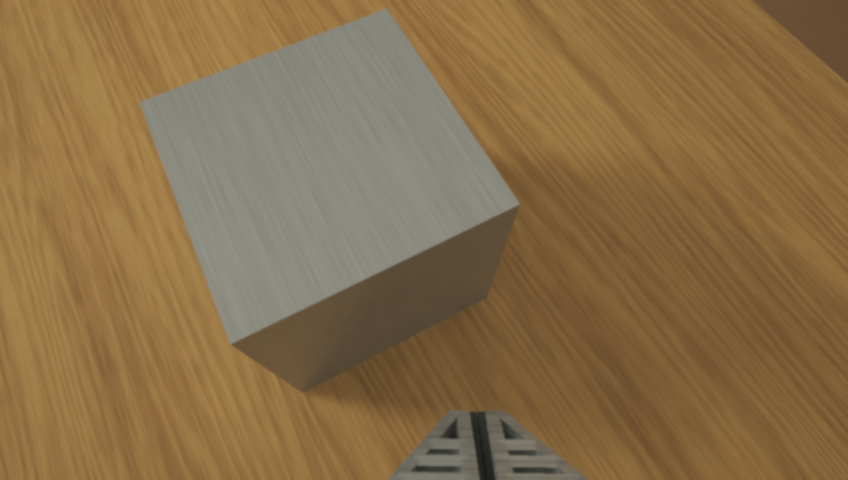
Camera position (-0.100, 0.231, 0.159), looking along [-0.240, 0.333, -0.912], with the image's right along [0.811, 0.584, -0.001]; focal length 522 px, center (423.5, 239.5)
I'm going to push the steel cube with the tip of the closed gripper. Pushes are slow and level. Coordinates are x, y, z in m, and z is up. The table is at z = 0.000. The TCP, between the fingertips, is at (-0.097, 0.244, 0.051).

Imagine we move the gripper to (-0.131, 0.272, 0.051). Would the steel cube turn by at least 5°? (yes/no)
yes
